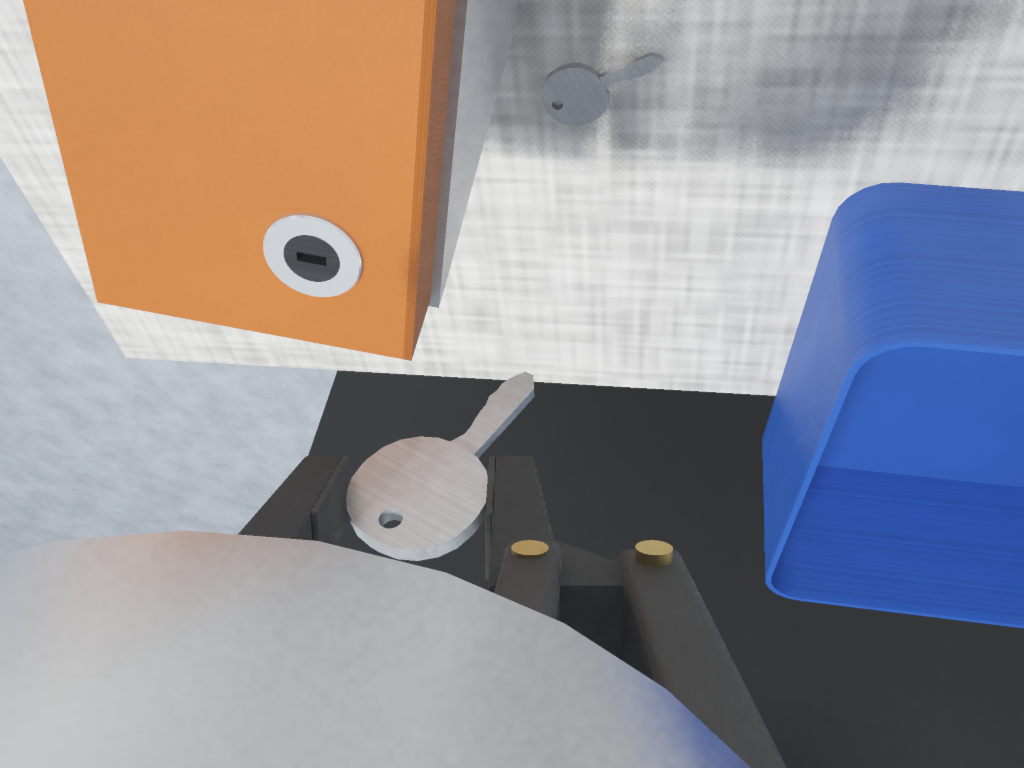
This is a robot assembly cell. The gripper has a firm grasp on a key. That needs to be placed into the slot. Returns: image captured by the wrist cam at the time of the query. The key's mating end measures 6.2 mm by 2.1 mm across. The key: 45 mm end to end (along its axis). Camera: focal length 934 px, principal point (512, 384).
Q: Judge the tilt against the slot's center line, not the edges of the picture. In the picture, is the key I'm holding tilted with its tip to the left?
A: No
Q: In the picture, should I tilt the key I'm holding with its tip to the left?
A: Yes
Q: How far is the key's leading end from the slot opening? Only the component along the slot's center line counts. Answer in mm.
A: 25.4 mm
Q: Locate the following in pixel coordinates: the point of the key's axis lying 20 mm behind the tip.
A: (466, 444)
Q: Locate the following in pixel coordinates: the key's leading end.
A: (529, 377)
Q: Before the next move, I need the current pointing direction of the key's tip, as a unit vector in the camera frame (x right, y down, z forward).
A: [0.57, -0.60, 0.56]
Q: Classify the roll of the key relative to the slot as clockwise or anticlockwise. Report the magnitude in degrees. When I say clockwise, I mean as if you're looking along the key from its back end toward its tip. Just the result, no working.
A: 10° anticlockwise
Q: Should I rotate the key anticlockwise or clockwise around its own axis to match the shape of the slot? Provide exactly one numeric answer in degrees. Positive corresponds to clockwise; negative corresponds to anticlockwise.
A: 10
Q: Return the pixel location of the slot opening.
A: (311, 258)
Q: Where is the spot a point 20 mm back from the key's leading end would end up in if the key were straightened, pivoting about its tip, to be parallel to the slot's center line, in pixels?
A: (515, 455)
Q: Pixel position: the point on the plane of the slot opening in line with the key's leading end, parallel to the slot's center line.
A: (543, 293)
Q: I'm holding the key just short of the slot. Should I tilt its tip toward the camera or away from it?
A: Away from the camera.
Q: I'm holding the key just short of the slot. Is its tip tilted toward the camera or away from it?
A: Toward the camera.
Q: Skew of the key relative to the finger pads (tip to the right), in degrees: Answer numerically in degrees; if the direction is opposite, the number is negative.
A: 35
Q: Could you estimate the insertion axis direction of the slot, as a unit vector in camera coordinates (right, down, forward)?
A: [0.13, -0.69, 0.71]
